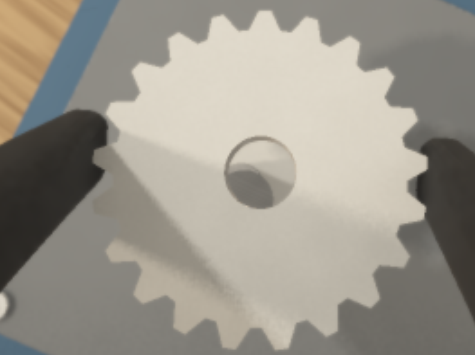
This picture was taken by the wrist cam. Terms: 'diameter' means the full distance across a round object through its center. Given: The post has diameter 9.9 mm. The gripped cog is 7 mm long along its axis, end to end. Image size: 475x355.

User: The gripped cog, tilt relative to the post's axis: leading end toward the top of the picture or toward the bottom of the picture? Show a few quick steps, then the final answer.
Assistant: Leading end at x=262, y=174
10 mm back along its center line: x=259, y=171
If it were straight, that would be at x=265, y=177
The difference has a component of 6.1 px toward the top of the picture
At about 7.26 px/mm, that's 6.1 / 7.26 = 0.8 mm
Its tail end leans asin(0.8 / 10) = 5° that way, so its leading end points toward the bottom of the picture
Answer: down
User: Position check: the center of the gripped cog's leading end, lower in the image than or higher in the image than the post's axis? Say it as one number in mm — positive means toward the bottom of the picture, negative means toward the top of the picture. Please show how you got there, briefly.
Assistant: Leading end at x=262, y=174, post at x=243, y=200
Gap along the axis ≈ 10.3 mm
Pushed straight on, it lands at x=259, y=171
Its miss has a component of 28.1 px toward the top of the picture
Scale that way ≈ 6.06 px/mm
Offset = 28.1 / 6.06 = 4.6 mm
Answer: -4.6
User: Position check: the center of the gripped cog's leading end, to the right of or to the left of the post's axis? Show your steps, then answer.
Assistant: Leading end at x=262, y=174, post at x=243, y=200
Gap along the axis ≈ 10.3 mm
Pushed straight on, it lands at x=259, y=171
Its miss has a component of 15.4 px to the right
Scale that way ≈ 5.99 px/mm
Offset = 15.4 / 5.99 = 2.6 mm
Answer: right
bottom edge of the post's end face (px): x=243, y=230
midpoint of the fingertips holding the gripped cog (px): x=262, y=158
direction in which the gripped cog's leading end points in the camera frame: [-0.02, 0.21, 0.98]
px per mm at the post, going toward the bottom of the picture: 6.1
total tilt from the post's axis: 6°
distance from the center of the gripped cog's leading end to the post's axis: 5.3 mm
